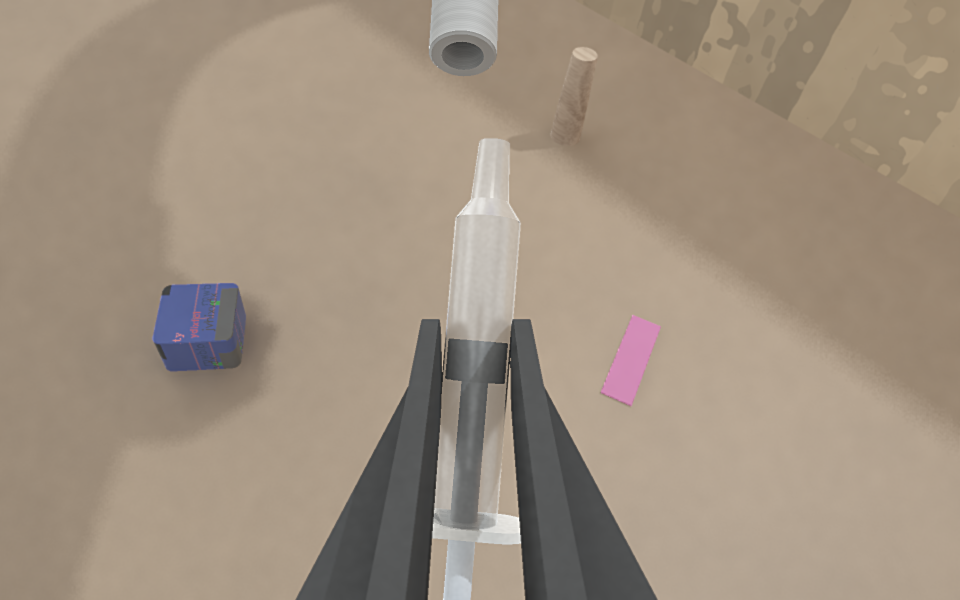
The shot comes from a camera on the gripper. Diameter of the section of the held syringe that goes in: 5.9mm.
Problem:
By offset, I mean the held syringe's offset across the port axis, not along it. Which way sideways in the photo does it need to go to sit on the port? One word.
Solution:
left

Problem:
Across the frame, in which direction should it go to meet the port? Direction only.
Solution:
left

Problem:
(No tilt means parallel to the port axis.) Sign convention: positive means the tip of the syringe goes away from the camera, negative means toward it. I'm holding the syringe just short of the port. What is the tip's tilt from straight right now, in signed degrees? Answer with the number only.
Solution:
-15

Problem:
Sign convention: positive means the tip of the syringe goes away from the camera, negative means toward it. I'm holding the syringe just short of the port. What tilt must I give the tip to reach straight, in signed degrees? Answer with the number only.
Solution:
15

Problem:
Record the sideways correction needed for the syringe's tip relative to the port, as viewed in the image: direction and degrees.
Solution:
Left, 3°
